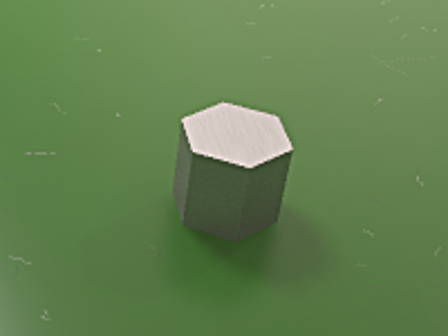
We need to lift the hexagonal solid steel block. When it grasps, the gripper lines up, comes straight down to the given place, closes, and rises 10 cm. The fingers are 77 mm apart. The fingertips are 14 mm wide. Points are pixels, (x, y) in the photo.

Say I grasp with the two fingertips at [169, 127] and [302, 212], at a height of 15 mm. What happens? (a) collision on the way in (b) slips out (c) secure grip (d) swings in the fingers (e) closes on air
c
